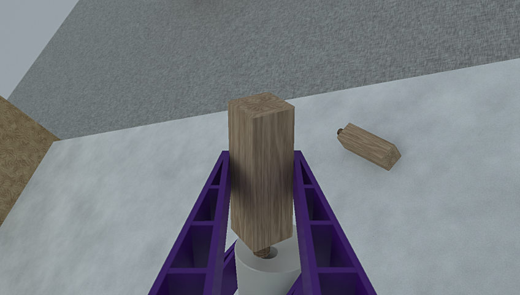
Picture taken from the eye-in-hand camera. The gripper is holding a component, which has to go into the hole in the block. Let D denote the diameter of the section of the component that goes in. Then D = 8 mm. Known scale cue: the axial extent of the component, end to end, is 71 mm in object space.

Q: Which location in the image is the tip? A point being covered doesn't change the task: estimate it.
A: (261, 252)
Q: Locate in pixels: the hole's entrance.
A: (267, 251)
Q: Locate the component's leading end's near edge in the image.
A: (261, 257)
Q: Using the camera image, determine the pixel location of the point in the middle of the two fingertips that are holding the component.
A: (261, 169)
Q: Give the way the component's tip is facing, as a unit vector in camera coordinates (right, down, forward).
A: [0.01, 0.88, 0.47]
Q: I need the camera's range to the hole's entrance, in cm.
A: 22.2 cm
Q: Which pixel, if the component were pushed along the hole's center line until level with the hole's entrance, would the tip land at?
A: (261, 258)
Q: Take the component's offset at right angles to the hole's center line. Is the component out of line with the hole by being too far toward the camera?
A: Yes
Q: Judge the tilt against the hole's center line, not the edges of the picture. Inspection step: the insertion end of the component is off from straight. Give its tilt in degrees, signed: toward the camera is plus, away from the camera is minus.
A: -2°
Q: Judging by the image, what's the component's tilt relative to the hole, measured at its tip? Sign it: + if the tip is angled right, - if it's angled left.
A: -2°
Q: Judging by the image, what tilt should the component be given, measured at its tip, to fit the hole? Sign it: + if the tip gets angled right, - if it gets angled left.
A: 2°
